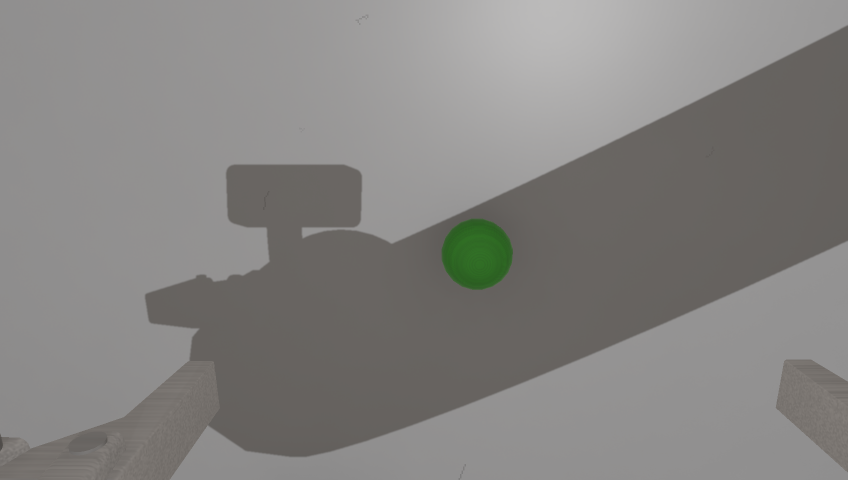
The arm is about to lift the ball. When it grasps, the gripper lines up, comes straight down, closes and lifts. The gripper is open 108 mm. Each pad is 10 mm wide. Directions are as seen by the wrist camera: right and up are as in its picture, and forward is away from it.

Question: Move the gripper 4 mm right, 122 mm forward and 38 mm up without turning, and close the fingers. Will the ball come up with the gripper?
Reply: No.

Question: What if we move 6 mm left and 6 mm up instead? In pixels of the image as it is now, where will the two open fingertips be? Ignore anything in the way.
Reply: (185, 353) and (748, 351)
